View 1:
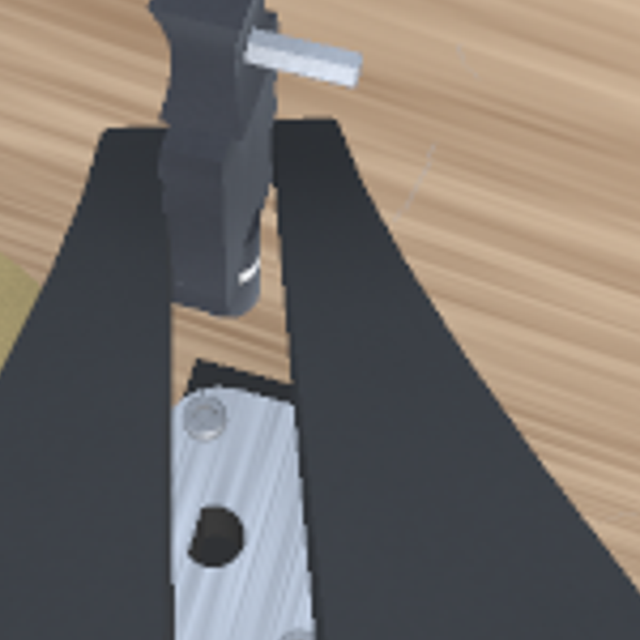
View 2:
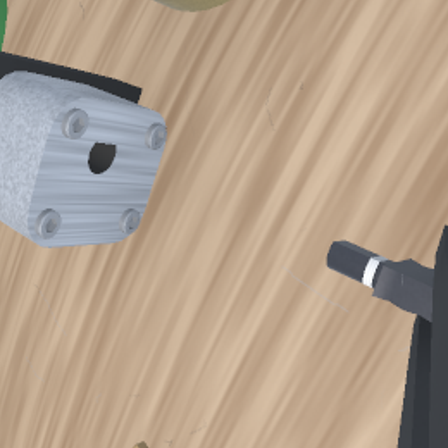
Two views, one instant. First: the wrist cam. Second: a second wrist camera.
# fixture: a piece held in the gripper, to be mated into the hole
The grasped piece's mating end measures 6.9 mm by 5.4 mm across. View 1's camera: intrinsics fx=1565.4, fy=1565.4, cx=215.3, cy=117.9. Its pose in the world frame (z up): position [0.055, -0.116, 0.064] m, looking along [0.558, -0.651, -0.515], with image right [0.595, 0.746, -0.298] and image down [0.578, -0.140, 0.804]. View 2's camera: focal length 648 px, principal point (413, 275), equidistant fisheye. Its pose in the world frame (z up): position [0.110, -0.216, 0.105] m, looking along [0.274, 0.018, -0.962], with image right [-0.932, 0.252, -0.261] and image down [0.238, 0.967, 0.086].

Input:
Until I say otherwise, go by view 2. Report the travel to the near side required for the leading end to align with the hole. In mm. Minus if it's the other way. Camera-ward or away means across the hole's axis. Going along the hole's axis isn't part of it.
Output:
+8.8
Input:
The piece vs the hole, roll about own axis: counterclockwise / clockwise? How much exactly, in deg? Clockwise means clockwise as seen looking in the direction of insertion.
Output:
0 degrees
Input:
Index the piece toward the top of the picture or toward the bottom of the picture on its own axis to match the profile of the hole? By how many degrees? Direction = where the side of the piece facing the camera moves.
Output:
0 degrees
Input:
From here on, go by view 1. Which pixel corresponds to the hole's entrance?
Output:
(213, 536)
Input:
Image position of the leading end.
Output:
(227, 289)
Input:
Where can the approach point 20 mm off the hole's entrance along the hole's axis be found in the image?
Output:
(209, 481)
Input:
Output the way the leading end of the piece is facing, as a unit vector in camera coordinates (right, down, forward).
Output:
[0.02, 0.55, 0.84]
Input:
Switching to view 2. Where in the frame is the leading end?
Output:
(335, 250)
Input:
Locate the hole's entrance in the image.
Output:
(102, 155)
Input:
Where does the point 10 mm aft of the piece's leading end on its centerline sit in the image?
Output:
(383, 271)
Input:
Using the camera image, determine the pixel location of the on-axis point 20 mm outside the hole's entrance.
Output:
(172, 187)
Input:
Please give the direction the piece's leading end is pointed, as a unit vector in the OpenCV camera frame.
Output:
[-0.89, -0.40, 0.21]
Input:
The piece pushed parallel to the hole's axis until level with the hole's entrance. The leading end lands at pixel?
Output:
(129, 158)
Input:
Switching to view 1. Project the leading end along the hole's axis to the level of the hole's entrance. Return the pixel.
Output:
(233, 471)
